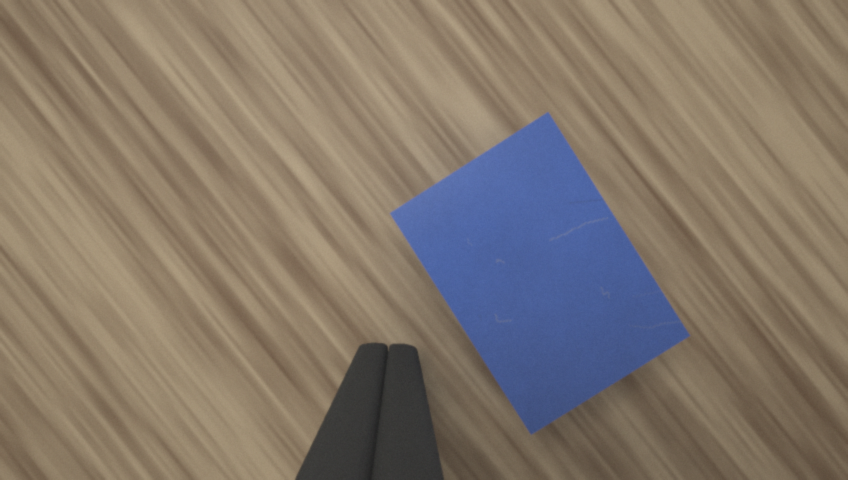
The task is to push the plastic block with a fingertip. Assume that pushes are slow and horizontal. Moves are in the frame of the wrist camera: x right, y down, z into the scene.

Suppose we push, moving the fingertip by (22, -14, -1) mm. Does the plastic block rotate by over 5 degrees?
No.

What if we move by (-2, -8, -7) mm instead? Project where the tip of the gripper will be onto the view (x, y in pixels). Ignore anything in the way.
(378, 322)

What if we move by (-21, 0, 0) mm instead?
(299, 352)
